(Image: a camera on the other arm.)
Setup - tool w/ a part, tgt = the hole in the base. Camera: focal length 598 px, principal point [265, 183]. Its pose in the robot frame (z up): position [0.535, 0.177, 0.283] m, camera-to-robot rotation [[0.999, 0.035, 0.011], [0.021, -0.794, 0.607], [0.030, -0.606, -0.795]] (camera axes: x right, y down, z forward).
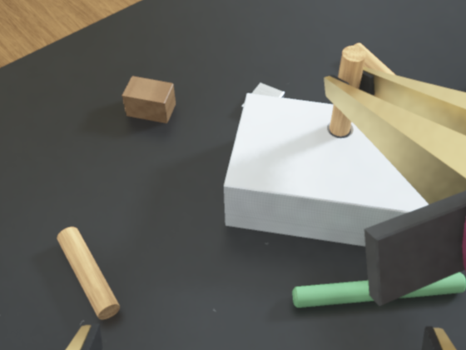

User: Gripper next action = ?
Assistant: It's lined up and straight, so push it straight in.
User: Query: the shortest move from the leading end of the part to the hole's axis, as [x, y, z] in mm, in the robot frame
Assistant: [0.3, 0.0, 0.0]
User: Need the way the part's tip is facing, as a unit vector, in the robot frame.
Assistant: [0.00, 0.00, -1.00]
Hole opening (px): [340, 128]
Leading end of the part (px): [339, 128]
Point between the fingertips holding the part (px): [342, 80]
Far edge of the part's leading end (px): [341, 121]
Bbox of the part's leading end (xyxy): [329, 120, 349, 136]
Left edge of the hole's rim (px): [329, 126]
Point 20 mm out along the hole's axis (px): [345, 98]
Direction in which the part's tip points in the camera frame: [-0.03, 0.61, 0.79]
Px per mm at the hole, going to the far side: 1.5
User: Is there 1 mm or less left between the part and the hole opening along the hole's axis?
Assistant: Yes
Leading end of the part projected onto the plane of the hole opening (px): [339, 128]
